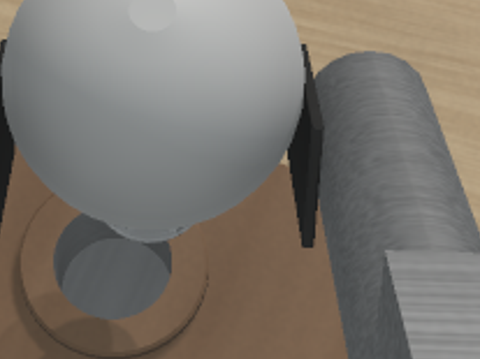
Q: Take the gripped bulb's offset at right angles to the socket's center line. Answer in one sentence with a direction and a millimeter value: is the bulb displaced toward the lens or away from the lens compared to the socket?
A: It is displaced 3.2 mm away from the lens.

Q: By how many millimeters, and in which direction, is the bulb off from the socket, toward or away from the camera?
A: 3.2 mm away from the camera

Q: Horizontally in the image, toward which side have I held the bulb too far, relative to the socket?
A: The right.
